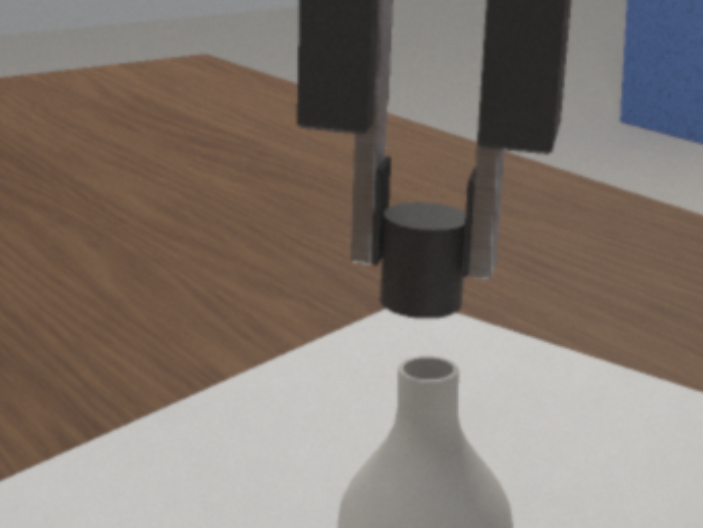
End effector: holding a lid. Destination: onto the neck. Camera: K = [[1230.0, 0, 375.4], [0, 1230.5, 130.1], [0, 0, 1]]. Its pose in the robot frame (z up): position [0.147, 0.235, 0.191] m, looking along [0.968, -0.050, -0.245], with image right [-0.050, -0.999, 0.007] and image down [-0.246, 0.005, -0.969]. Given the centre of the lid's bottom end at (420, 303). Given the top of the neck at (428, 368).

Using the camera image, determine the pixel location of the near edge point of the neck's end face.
(428, 382)

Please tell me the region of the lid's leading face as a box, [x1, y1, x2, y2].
[379, 287, 461, 319]

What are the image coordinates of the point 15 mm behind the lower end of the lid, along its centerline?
(424, 239)

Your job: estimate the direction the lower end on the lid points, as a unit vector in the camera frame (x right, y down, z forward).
[-0.05, 0.97, 0.26]

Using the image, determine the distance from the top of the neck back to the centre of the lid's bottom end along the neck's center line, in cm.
1.40

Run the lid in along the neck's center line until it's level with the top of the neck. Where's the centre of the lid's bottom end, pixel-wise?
(419, 361)

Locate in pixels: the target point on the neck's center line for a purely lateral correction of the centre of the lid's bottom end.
(429, 309)

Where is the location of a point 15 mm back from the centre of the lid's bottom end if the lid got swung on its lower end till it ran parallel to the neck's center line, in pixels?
(421, 238)

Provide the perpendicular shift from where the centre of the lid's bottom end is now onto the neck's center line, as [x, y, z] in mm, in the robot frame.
[-3.6, -1.6, 0.0]

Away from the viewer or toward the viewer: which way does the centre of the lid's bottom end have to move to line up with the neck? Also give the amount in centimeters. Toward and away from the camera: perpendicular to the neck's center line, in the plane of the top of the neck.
0.34 cm toward

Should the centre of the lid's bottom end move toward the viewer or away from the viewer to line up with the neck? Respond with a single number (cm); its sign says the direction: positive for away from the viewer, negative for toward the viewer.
-0.34

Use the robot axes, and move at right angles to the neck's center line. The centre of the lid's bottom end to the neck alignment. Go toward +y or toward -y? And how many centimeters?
0.16 cm -y

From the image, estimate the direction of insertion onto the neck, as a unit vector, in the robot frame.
[0.00, 0.00, -1.00]

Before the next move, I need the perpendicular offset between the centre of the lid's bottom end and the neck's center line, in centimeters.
0.40
